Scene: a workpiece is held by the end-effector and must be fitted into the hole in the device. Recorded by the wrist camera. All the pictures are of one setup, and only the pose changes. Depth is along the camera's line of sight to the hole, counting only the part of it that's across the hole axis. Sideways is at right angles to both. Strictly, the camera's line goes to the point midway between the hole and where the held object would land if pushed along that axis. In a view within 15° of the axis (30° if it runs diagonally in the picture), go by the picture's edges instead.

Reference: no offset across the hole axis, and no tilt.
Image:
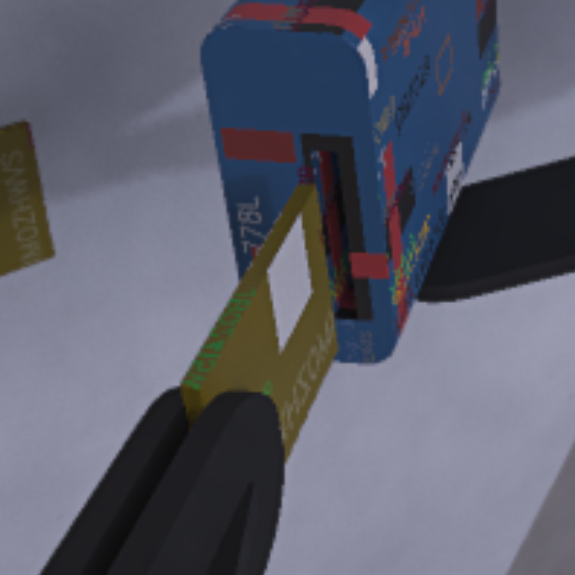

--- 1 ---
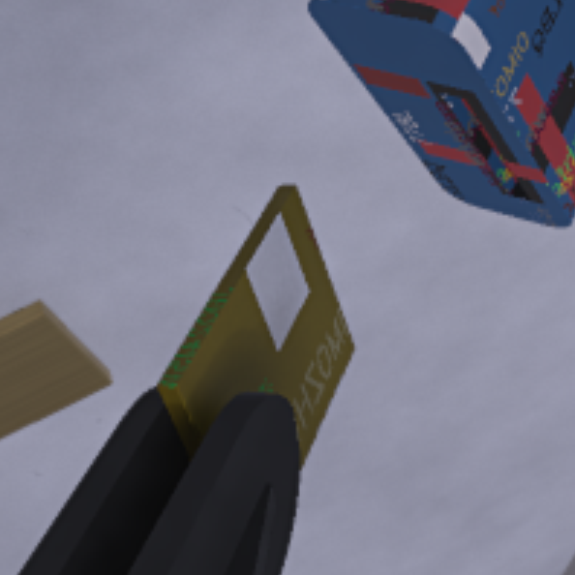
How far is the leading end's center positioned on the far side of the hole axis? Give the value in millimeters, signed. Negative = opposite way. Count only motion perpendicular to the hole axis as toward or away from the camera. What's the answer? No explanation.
9.9
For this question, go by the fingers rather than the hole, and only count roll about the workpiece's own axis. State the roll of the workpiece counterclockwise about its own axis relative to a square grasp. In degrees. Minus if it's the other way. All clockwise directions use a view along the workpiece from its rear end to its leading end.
10.6

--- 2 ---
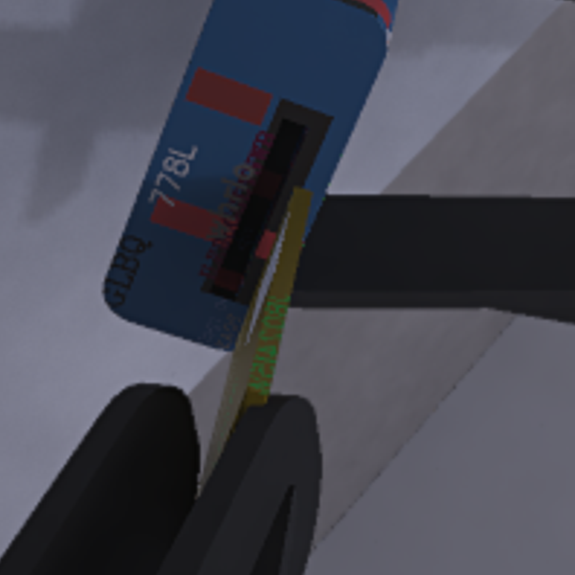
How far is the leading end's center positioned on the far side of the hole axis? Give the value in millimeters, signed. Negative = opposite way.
5.7
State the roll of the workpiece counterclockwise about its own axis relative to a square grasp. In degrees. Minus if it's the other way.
-23.1

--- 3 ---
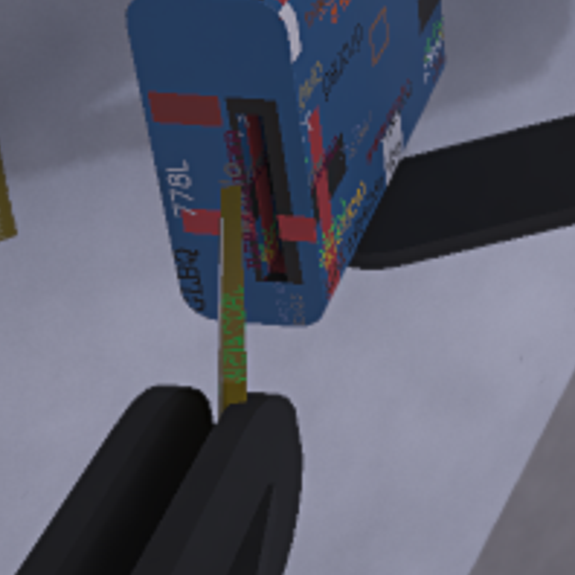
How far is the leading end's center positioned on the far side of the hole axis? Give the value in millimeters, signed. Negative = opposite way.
1.7
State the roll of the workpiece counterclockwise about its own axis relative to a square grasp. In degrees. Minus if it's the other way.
-8.6

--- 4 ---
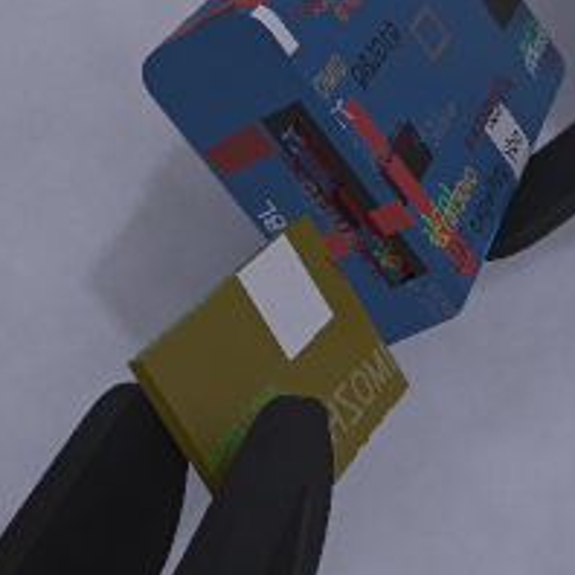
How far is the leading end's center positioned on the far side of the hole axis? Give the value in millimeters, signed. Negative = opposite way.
3.2
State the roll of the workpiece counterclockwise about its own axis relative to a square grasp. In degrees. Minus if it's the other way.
30.5

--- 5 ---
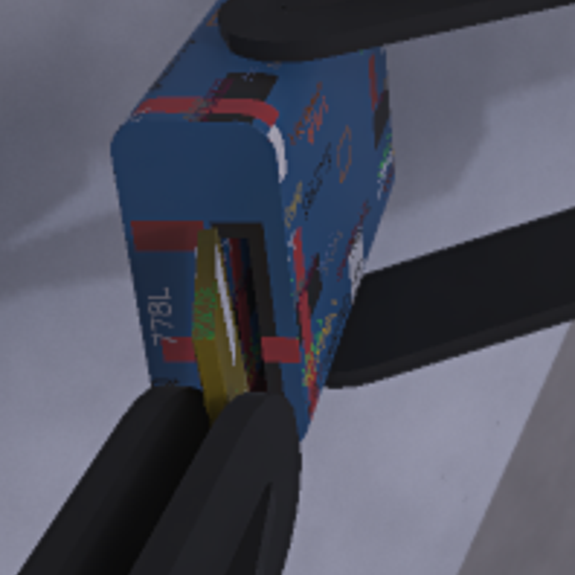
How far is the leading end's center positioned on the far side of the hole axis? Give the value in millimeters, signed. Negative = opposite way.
-3.9
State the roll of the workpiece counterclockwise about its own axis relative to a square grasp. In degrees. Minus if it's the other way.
9.3

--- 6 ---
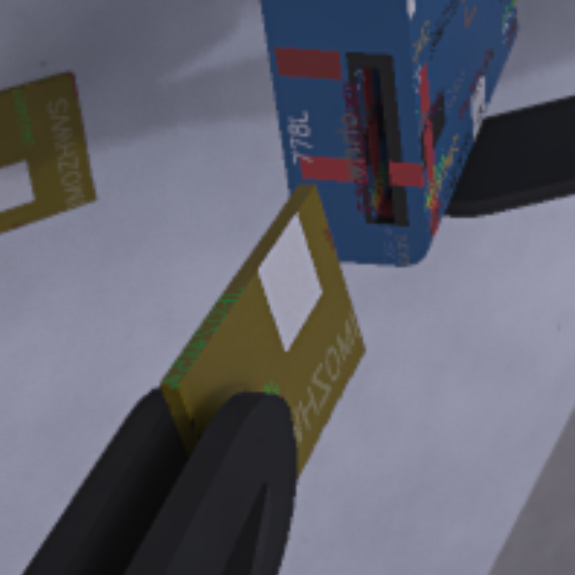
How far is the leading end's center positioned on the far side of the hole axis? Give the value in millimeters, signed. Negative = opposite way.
-2.3
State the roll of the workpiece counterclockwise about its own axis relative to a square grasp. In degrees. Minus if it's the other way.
8.5
